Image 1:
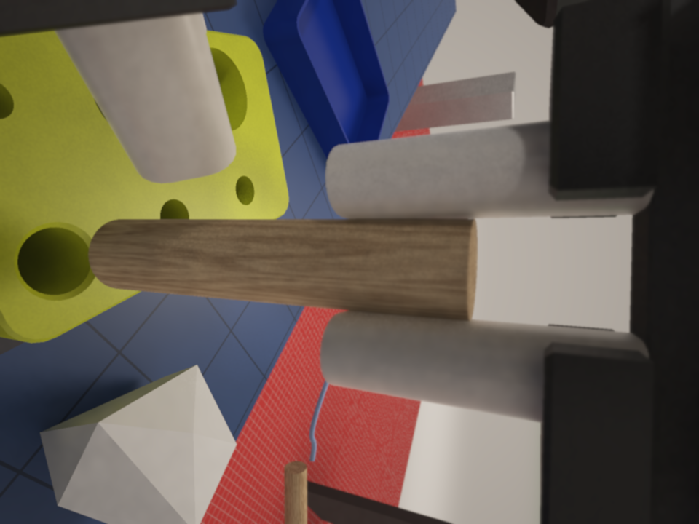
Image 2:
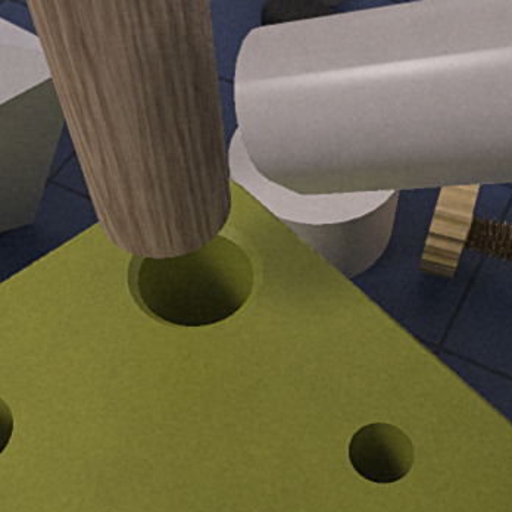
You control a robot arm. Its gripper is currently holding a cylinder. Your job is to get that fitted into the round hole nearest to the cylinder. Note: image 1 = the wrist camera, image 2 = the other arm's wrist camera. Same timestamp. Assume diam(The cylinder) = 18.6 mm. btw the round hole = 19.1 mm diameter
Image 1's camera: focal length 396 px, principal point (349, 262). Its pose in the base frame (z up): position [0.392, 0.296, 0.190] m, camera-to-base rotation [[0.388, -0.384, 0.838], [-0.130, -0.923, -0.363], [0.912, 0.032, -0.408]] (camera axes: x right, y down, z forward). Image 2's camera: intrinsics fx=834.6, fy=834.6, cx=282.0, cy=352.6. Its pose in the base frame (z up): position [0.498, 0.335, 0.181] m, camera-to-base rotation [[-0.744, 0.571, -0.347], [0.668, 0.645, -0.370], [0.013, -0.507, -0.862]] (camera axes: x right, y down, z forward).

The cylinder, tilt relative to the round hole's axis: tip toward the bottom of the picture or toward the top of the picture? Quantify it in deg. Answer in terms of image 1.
0°

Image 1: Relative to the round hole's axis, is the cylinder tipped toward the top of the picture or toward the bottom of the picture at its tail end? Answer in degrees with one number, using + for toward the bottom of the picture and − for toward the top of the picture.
0

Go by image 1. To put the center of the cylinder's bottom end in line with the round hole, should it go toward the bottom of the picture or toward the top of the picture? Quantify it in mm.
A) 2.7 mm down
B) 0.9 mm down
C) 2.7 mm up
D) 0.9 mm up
A

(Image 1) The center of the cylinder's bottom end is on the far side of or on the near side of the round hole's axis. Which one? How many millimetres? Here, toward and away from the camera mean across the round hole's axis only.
3.4 mm to the far side

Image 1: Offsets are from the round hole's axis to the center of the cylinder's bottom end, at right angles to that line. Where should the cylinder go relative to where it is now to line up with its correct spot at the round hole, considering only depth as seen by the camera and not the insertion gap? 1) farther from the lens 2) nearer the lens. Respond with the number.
2

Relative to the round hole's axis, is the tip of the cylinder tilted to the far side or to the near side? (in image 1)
Near side

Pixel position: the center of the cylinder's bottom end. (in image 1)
(122, 254)

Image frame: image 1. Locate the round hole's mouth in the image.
(60, 261)

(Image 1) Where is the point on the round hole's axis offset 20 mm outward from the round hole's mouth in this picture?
(107, 263)

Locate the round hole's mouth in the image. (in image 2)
(195, 272)

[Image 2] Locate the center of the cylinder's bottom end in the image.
(164, 204)

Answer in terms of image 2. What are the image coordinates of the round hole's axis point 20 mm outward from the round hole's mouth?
(184, 189)

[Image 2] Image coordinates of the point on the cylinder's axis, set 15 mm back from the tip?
(147, 124)

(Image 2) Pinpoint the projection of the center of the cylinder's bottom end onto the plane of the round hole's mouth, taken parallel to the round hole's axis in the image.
(178, 290)

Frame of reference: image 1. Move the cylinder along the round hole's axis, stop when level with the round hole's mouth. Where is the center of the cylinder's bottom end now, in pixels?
(73, 252)
